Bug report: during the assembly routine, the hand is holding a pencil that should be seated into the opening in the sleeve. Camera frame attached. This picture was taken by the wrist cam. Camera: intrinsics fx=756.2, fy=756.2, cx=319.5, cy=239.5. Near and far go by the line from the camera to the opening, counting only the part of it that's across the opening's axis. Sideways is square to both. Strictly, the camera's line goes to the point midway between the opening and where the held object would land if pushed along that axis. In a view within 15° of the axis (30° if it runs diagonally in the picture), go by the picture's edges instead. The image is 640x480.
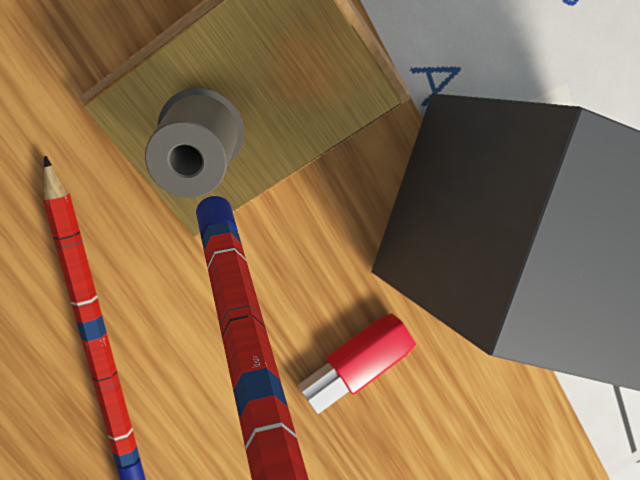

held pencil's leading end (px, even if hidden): (213, 209)
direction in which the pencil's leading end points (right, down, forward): [-0.24, -0.55, 0.80]

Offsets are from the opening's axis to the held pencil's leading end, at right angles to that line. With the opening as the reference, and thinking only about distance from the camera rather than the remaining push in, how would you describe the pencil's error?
Closer to the camera than the target

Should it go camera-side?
No.
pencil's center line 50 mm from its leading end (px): (246, 341)
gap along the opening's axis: 34.4 mm
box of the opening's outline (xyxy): [169, 145, 202, 176]
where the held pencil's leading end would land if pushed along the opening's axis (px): (231, 159)
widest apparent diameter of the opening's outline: 34 px
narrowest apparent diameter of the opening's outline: 30 px
